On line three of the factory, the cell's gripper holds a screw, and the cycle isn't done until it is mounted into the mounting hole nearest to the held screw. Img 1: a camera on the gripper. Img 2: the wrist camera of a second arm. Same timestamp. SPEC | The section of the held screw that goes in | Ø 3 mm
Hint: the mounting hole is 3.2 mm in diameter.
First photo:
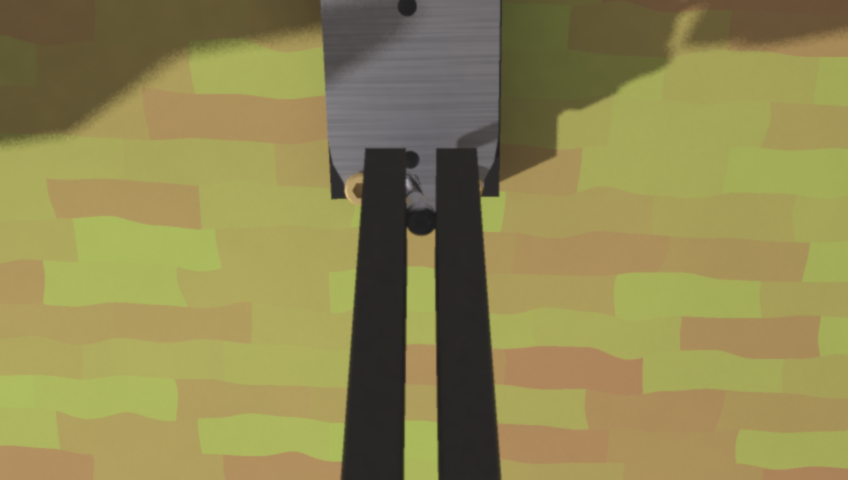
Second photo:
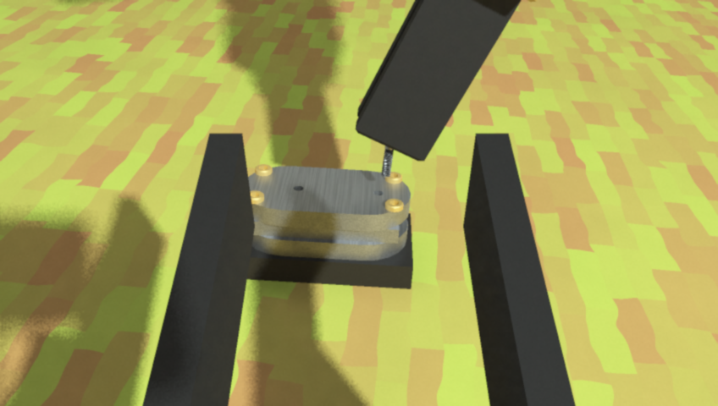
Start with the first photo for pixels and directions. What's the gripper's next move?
Tilt the screw's back end 6° to the left and 3° nearer to the camera, pivoting on its tip. Shift the screw 1.8 mm nearer to the camera. Then guide it straight in.
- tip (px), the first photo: (409, 180)
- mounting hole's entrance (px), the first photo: (410, 159)
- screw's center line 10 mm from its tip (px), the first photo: (416, 202)
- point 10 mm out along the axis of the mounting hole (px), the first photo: (409, 175)
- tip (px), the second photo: (385, 175)
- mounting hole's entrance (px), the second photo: (378, 193)
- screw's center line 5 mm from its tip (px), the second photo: (387, 161)
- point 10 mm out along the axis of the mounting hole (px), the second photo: (380, 165)
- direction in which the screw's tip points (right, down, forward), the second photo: [-0.12, 0.91, 0.41]
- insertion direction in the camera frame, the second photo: [-0.05, 0.86, 0.50]
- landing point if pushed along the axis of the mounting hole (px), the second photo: (384, 193)
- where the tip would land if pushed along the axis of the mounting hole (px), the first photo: (410, 170)
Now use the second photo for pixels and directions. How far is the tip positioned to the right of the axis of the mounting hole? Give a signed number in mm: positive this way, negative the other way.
1.8
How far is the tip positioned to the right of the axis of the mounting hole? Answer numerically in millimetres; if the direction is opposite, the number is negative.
1.8
